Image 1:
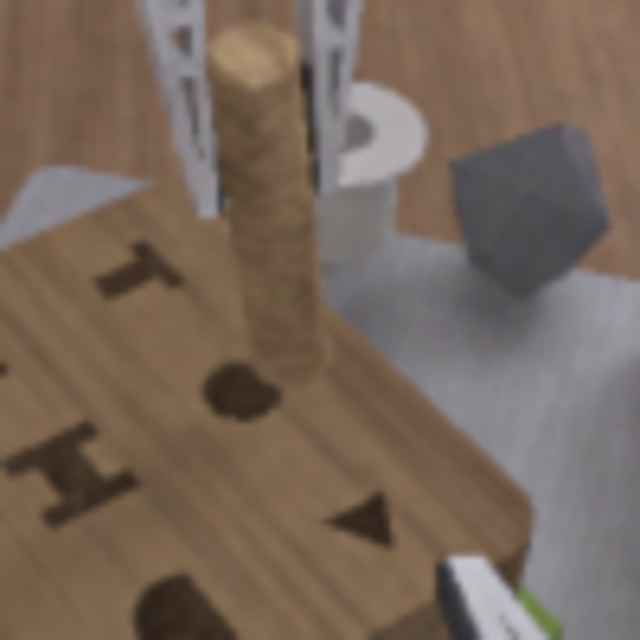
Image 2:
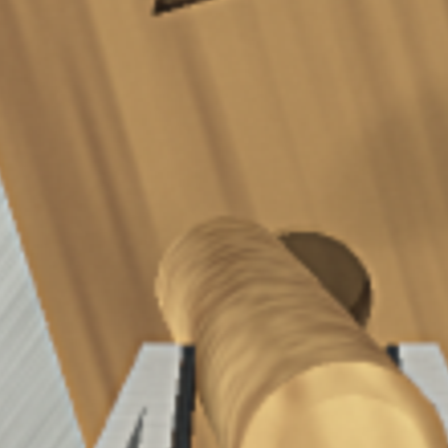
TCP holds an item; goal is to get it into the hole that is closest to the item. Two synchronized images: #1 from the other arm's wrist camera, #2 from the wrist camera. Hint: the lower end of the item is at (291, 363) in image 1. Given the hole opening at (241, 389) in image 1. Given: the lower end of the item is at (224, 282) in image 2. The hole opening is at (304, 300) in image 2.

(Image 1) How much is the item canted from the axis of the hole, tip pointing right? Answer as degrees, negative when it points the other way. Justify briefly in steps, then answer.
Tip at (291, 363)
50 mm back along its center line: (268, 188)
If it were straight, that would be at (303, 170)
The difference has a component of 34.3 px left
At about 5.6 px/mm, that's 34.3 / 5.6 = 6.1 mm
Its rear end leans asin(6.1 / 50) = 7° that way, so its tip points right
=> 7
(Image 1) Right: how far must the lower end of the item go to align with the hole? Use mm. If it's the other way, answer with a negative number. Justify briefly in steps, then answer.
Tip at (291, 363), hole at (241, 389)
Gap along the axis ≈ 8.9 mm
Pushed straight in, it lands at (289, 393)
Its miss has a component of 48.7 px right
Scale that way ≈ 4.89 px/mm
Offset = 48.7 / 4.89 = 10.0 mm
=> -10.0
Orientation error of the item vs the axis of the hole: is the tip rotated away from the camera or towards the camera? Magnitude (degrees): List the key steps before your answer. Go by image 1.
Tip at (291, 363)
50 mm back along its center line: (268, 188)
If it were straight, that would be at (303, 170)
The difference has a component of 16.4 px towards the camera
At about 3.57 px/mm, that's 16.4 / 3.57 = 4.6 mm
Its rear end leans asin(4.6 / 50) = 5° that way, so its tip points away from the camera
=> away, 5 deg
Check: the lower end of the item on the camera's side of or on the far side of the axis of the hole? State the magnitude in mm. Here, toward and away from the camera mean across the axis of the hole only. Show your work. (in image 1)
Image 1: tip at (291, 363), hole at (241, 389)
Image 2: tip at (224, 282), hole at (304, 300)
Let g be the gap along the axis, d the offset away from image 1's camera, and s the offset to the right in image 1
s ≈ 10.0 mm
In image 1 it looks 5.6 mm out along the axis: 0.69 g + 0.73 d - 0.02 s = 5.6
In image 2 it looks -2.1 mm out along the axis: 0.22 g + 0.91 d - 0.36 s = -2.1
Solving: g = 9.0 mm, d = -0.5 mm
=> camera's side, 0.5 mm
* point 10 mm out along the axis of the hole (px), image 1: (242, 355)
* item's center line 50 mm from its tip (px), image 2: (285, 376)
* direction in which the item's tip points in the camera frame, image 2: [-0.15, -0.08, 0.99]
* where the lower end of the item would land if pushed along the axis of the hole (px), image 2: (227, 266)
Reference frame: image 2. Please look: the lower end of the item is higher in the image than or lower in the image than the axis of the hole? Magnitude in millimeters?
higher, 4.1 mm
